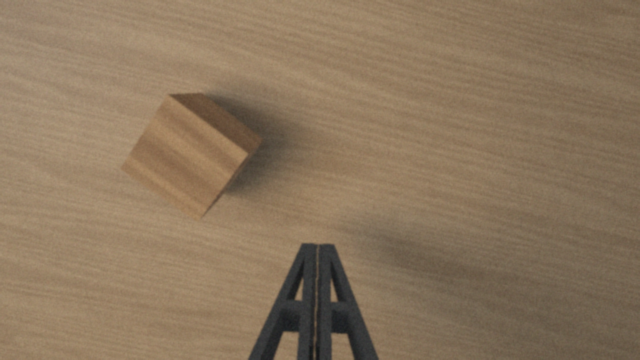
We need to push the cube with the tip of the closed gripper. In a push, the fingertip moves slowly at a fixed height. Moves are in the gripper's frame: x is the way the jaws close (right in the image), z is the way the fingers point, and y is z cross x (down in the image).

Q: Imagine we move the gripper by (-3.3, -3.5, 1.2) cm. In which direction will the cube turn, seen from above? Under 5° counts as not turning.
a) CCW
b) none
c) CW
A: a

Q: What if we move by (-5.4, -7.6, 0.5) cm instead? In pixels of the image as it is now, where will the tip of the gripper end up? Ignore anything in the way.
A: (123, 26)

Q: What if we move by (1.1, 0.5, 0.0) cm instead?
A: (344, 261)
